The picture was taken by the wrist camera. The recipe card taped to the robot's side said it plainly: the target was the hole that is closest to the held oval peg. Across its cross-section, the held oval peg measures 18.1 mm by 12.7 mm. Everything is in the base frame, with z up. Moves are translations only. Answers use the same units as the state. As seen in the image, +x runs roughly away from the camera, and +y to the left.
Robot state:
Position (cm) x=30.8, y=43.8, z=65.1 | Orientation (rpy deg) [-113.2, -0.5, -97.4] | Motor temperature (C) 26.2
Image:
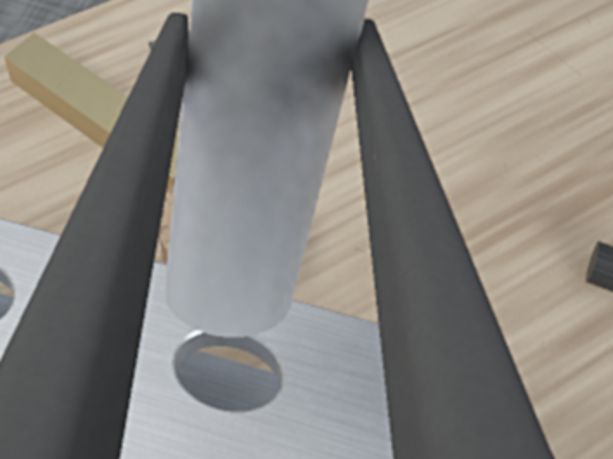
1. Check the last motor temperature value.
26.2 C

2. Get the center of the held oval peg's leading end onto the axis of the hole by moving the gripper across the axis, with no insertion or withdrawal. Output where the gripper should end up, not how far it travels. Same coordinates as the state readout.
x=30.9, y=43.8, z=65.1

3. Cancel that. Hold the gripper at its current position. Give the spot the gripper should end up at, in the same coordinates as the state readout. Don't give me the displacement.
x=30.8, y=43.8, z=65.1
